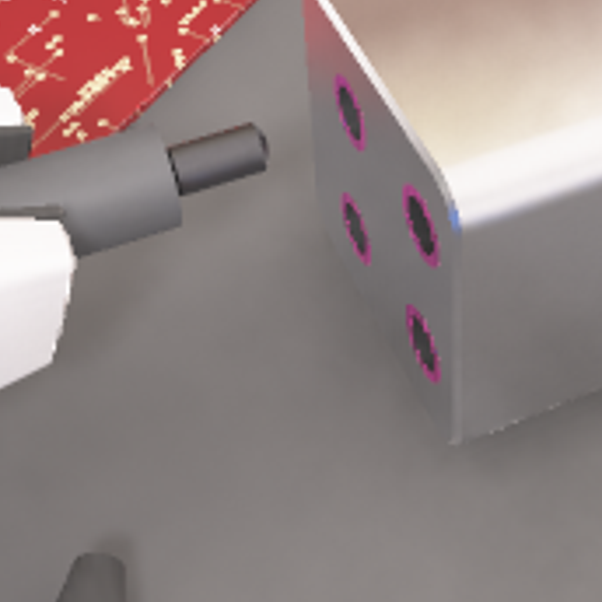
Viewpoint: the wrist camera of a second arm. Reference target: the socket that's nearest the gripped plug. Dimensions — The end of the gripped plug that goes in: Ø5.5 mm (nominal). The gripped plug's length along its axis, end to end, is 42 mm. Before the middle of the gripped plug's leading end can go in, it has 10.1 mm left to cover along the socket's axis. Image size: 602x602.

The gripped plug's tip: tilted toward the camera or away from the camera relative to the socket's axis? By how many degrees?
Toward, 1°

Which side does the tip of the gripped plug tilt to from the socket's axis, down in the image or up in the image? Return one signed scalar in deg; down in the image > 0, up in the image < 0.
1

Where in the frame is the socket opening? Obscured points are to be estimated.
(350, 112)

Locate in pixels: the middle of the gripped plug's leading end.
(264, 144)

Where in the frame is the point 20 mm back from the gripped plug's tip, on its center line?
(83, 199)

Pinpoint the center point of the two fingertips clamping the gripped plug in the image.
(37, 219)

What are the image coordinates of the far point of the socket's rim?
(343, 115)

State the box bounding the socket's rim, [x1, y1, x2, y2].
[339, 85, 361, 140]

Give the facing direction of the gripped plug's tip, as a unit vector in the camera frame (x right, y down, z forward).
[0.93, -0.25, 0.26]

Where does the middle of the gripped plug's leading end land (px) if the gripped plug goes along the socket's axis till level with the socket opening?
(350, 117)

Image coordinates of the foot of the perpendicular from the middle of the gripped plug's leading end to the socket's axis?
(263, 140)
